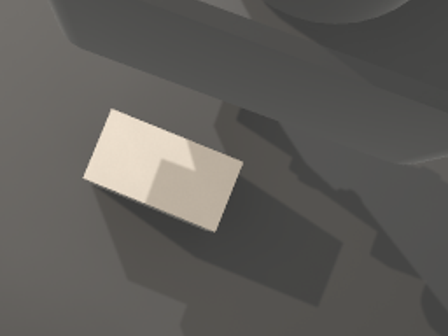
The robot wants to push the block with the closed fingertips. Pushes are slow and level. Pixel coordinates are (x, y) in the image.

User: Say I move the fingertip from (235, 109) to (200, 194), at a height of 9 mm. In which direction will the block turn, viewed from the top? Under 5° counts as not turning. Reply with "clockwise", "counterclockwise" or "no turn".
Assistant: clockwise
